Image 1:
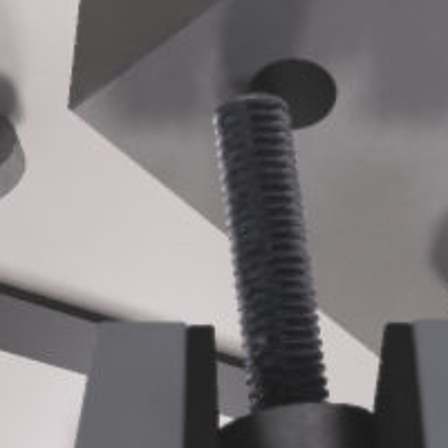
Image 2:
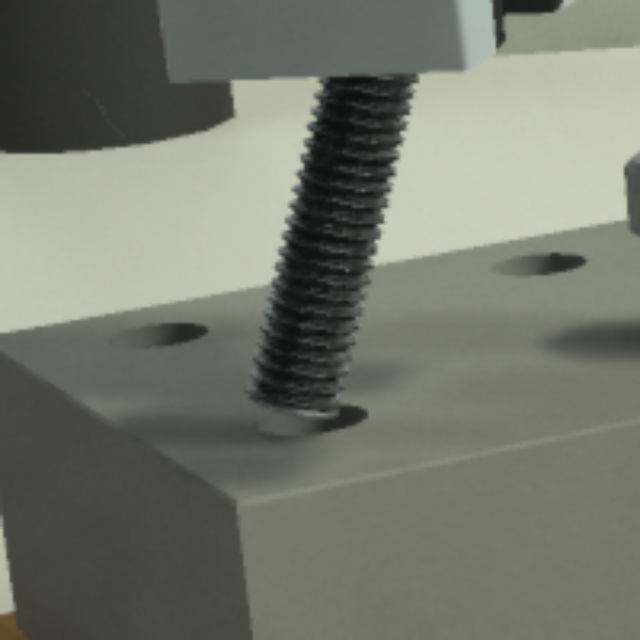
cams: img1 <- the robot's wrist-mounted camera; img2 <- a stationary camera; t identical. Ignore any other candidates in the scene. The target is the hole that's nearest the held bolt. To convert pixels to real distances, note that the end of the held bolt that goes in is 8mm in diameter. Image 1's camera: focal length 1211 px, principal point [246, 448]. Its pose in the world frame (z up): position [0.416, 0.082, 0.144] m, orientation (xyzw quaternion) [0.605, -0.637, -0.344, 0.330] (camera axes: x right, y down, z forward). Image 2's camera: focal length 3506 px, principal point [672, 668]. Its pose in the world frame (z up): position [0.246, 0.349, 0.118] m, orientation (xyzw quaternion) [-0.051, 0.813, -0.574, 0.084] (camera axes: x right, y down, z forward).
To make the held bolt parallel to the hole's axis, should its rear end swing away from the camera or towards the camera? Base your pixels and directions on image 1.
towards

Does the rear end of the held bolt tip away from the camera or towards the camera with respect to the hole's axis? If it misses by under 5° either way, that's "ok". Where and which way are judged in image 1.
away
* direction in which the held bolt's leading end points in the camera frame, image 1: [-0.12, -0.96, 0.25]
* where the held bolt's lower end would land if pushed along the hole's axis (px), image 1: [250, 95]
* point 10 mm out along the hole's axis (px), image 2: [297, 300]
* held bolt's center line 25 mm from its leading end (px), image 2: [362, 104]
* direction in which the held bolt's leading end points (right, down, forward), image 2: [-0.25, 0.93, 0.28]
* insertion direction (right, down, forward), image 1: [0.00, -0.84, 0.55]
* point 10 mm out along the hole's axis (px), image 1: [294, 164]
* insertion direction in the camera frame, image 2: [0.08, 0.94, 0.33]
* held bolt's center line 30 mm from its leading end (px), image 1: [288, 389]
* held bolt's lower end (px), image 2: [291, 404]
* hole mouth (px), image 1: [291, 95]
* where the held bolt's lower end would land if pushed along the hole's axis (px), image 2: [294, 433]
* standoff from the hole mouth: 0.002 m

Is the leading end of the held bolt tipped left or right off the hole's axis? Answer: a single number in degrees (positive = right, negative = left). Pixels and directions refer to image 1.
-6
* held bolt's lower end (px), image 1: [250, 111]
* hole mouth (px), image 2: [311, 419]

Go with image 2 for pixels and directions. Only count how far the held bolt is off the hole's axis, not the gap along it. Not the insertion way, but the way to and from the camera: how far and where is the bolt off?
4 mm too close to the camera
